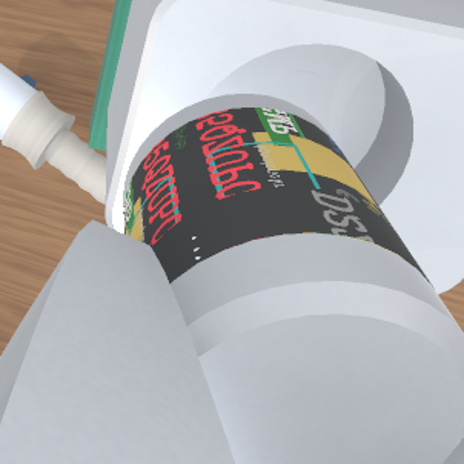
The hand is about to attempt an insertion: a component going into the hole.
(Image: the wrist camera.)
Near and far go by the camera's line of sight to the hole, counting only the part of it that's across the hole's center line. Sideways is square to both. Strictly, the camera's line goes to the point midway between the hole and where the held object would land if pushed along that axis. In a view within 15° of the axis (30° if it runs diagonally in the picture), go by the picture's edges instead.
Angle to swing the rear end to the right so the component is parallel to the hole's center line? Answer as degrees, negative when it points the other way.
-1

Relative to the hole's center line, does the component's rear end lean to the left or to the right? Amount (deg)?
right, 1 degree

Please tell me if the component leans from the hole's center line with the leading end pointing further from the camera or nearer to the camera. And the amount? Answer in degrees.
further, 1 degree

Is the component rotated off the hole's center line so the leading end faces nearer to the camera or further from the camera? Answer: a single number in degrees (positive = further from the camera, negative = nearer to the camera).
1
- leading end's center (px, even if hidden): (229, 190)
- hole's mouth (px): (295, 154)
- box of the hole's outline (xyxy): [183, 44, 413, 246]
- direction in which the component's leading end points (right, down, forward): [0.04, -0.54, 0.84]
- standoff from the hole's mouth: 0.0048 m
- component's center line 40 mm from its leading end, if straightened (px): (281, 378)
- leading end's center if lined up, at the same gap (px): (302, 169)
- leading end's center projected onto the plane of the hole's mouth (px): (225, 175)
